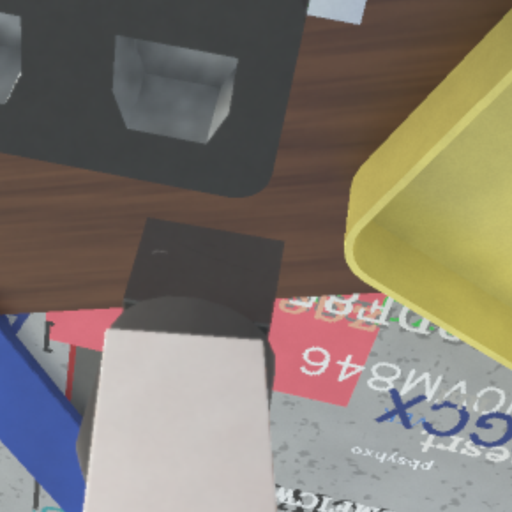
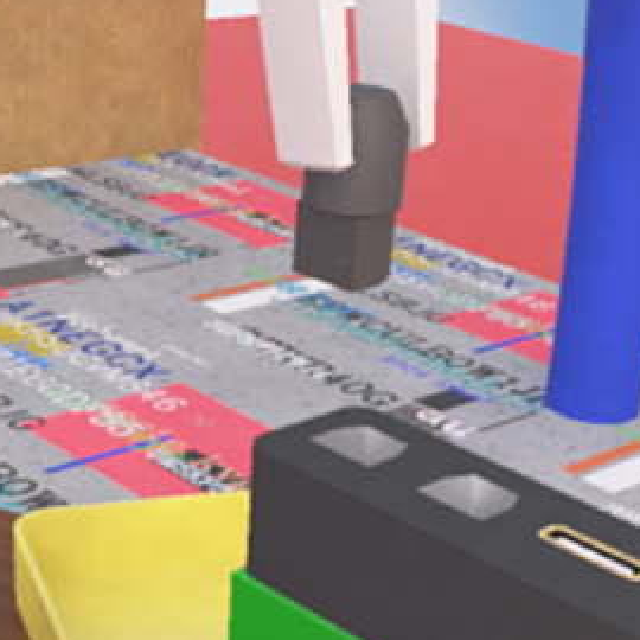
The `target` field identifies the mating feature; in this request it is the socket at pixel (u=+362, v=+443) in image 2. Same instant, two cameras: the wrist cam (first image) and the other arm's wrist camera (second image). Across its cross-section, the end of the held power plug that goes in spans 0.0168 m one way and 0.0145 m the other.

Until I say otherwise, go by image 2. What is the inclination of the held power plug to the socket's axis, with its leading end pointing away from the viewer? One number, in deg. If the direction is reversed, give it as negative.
0
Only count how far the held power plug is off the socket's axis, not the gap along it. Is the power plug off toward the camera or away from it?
away
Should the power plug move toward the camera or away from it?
toward
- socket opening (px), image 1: (171, 93)
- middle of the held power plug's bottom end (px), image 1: (210, 272)
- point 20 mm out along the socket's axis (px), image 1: (144, 179)
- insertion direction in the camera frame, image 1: [0.17, -0.76, 0.63]
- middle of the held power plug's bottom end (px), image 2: (345, 276)
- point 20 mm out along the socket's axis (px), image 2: (371, 353)
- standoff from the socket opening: 33 mm
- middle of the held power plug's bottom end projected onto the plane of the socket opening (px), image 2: (333, 424)
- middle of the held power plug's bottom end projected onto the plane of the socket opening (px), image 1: (244, 120)
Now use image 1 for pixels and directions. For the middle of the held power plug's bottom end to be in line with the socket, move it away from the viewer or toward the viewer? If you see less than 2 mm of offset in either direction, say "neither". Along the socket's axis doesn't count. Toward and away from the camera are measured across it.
neither
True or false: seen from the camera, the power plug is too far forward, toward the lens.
False
